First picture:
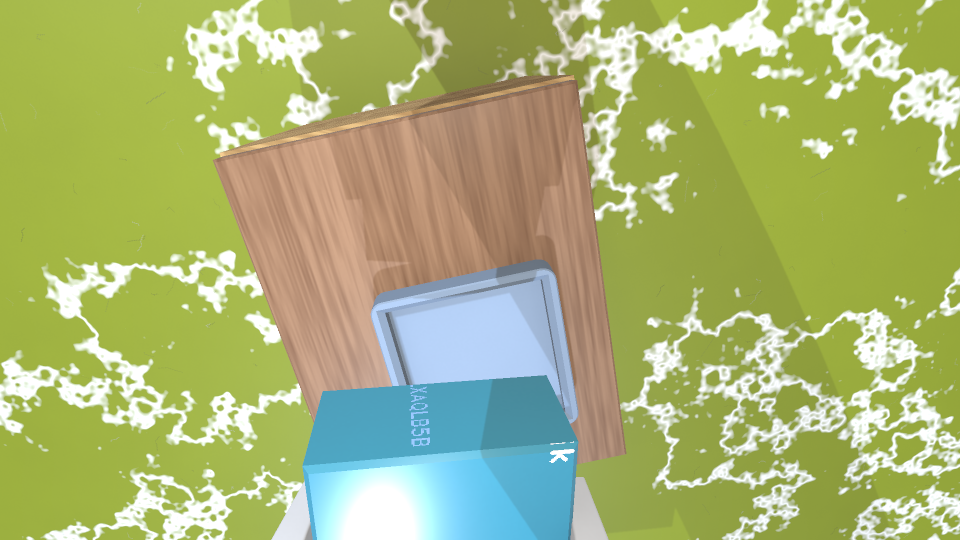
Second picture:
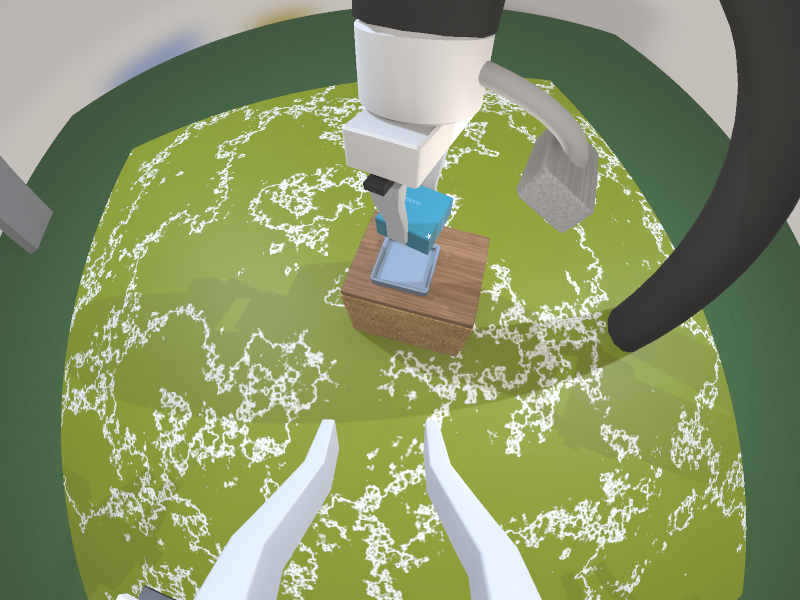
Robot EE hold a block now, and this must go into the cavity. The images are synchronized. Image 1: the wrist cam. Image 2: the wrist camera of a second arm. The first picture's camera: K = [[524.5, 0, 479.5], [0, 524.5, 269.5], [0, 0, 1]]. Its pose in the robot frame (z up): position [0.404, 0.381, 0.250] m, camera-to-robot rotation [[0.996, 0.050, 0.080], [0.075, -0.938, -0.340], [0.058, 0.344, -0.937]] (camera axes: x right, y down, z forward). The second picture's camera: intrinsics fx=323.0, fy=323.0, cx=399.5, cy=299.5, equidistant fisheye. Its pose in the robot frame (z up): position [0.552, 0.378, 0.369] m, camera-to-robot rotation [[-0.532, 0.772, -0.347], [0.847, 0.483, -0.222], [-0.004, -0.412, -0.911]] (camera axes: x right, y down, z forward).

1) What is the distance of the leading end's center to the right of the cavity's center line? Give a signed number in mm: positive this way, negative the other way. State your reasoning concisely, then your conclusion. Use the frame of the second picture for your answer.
Leading end at [414, 223], cavity at [406, 261]
Gap along the axis ≈ 44.9 mm
Pushed straight in, it lands at [413, 252]
Its miss has a component of 6.6 px right
Scale that way ≈ 1.07 px/mm
Offset = 6.6 / 1.07 = 6.2 mm
So: 6.2
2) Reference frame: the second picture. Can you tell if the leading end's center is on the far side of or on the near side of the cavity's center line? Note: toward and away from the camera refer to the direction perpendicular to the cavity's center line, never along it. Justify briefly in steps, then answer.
The second picture: leading end at [414, 223], cavity at [406, 261]
The first picture: leading end at [440, 470], cavity at [479, 367]
Let g be the gap along the axis, d the offset away from the second picture's camera, and s the offset to the right in the second picture
s ≈ 6.1 mm
In the second picture it looks 31.3 mm out along the axis: 0.52 g + 0.85 d - 0.02 s = 31.3
In the first picture it looks -11.0 mm across the axis (right is positive): -0.94 d - 0.33 s = -11.0
Solving: g = 44.8 mm, d = 9.6 mm
So: Far side
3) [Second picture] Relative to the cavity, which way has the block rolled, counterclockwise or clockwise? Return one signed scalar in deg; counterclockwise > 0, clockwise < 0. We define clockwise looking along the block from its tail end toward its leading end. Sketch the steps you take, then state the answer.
Across its leading end, its midline runs from [391, 214] to [438, 233]
Matched to the cavity, that would run from [389, 218] to [440, 229]
So it's rolled about 12° clockwise
So: -12
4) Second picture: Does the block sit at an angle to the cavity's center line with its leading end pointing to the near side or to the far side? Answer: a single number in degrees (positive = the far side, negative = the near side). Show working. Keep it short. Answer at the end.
If it were straight, the block would be seen about 38° from end-on
It's seen about 34° from end-on
Its tail end leans 38 - 34 = 4° to the near side, so its leading end points to the far side
So: 4
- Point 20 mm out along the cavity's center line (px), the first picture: [484, 407]
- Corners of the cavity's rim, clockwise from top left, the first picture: [384, 315], [543, 281], [566, 415], [423, 445]
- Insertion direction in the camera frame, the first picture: [-0.06, -0.34, 0.94]
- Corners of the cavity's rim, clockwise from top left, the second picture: [389, 236], [436, 247], [424, 288], [374, 276]
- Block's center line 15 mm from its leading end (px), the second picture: [414, 213]
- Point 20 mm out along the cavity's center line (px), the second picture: [406, 249]
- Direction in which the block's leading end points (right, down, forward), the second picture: [0.03, 0.35, 0.94]
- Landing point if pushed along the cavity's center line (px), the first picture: [442, 364]
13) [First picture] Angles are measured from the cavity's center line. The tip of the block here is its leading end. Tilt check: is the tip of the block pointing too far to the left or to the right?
left
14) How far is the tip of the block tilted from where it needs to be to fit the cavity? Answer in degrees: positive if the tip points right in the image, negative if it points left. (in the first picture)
-4°
